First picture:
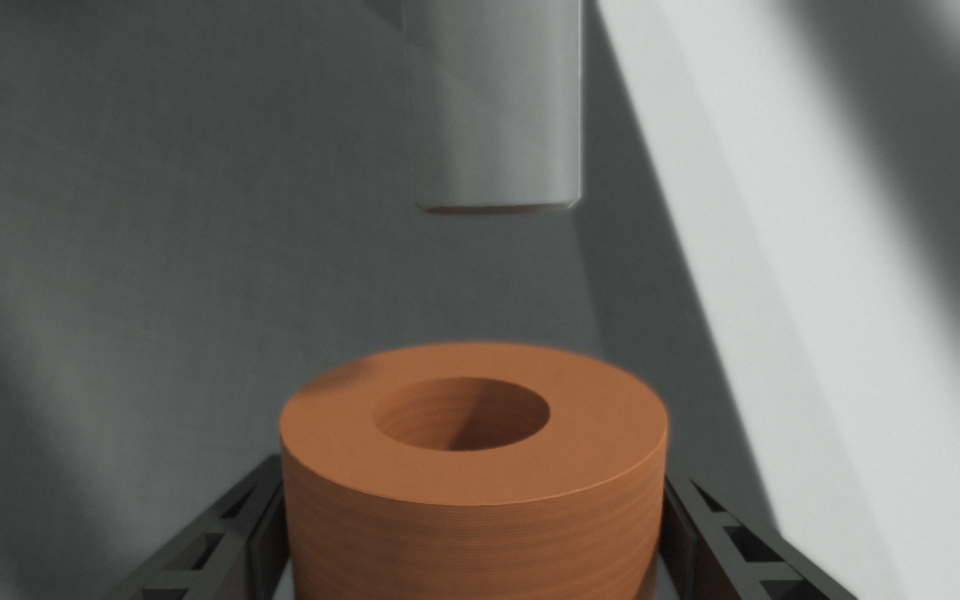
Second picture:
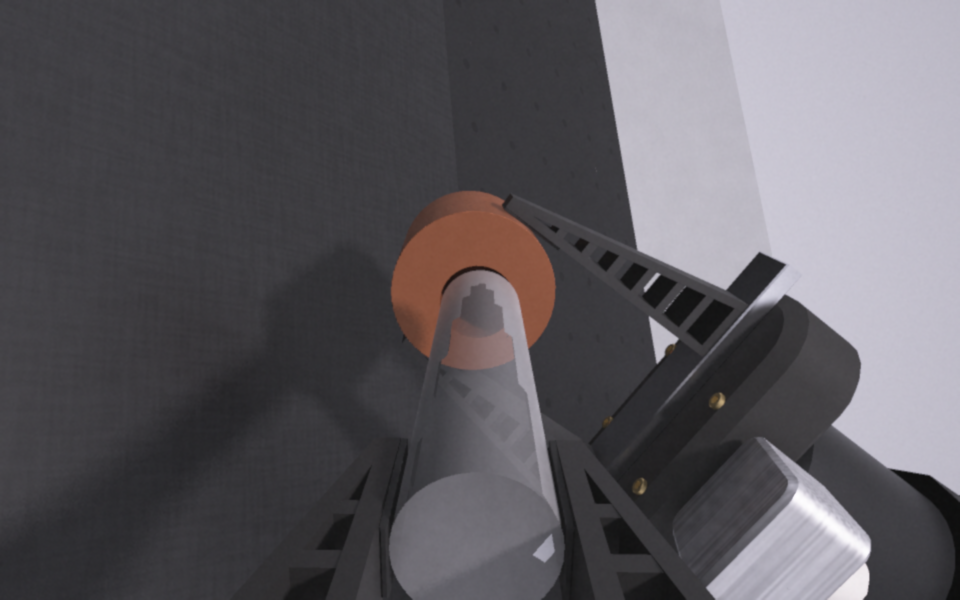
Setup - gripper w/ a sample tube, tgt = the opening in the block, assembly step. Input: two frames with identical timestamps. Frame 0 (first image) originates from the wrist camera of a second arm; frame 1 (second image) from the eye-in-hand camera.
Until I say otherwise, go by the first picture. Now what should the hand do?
Tilt the sample tube's rear end 2 degrees towards the camera, pivoting on its tip. Shift the sample tube 4.2 mm left and 3.5 mm towards the camera. Then slide it straight in.
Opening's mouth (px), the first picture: x=461, y=409
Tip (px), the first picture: x=496, y=208
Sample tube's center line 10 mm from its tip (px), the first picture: x=494, y=117
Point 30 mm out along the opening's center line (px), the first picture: x=458, y=149
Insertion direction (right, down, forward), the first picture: [0.01, 0.97, 0.25]
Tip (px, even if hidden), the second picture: x=480, y=307
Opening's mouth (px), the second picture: x=477, y=302
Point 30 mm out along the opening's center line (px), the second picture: x=482, y=338
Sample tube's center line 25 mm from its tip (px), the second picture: x=479, y=342
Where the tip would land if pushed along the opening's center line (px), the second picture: x=476, y=283
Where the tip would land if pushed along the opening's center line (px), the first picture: x=496, y=397
